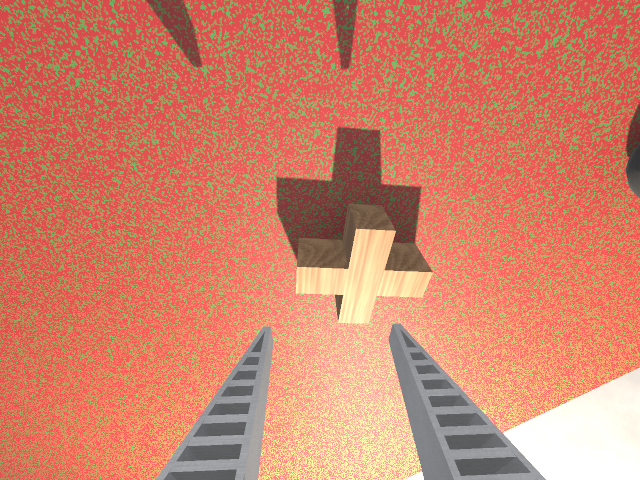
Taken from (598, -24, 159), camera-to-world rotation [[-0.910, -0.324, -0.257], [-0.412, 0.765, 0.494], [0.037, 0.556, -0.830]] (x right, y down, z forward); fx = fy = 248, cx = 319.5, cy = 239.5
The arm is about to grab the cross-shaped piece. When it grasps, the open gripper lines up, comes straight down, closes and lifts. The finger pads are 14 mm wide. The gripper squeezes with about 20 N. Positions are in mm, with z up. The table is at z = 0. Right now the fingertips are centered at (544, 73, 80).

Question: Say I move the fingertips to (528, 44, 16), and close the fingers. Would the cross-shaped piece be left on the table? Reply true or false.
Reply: false
